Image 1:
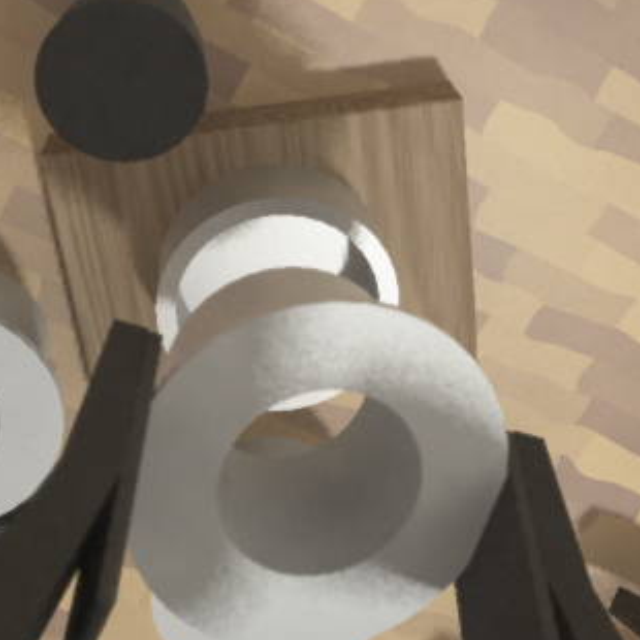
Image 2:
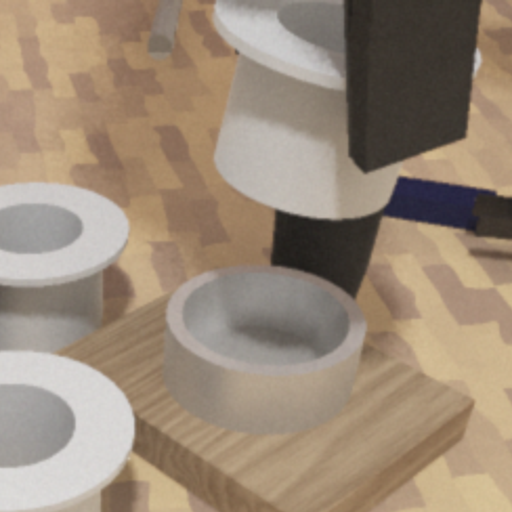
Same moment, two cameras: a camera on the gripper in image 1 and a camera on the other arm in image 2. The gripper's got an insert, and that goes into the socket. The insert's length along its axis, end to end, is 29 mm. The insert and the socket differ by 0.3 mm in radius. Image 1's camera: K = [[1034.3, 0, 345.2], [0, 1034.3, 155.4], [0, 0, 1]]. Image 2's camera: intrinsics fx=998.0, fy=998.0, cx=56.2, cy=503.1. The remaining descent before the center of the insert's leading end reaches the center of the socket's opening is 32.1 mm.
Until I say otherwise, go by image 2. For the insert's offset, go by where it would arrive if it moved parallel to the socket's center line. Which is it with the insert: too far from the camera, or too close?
Too far from the camera, 5 mm.
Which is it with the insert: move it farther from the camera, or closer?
Move it closer to the camera, 5 mm.
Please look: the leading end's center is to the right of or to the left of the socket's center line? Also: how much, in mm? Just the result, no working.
Right, 3 mm
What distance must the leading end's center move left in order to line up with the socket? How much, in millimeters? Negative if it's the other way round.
3
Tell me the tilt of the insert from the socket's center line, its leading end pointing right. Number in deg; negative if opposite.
-8
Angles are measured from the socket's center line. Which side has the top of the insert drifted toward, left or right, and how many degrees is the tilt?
Right, 8°
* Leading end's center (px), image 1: (284, 379)
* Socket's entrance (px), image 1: (279, 308)
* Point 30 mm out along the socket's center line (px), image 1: (291, 403)
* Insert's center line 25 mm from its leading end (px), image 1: (316, 469)
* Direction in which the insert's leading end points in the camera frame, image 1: [-0.22, -0.26, 0.94]
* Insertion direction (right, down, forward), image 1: [-0.12, -0.36, 0.92]
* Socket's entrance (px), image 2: (265, 316)
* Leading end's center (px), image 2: (302, 172)
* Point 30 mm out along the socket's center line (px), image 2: (283, 192)
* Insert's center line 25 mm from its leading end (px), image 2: (340, 48)
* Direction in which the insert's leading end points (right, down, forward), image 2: [-0.12, 0.70, 0.71]
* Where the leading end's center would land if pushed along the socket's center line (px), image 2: (280, 305)
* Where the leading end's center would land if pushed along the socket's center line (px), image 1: (272, 280)
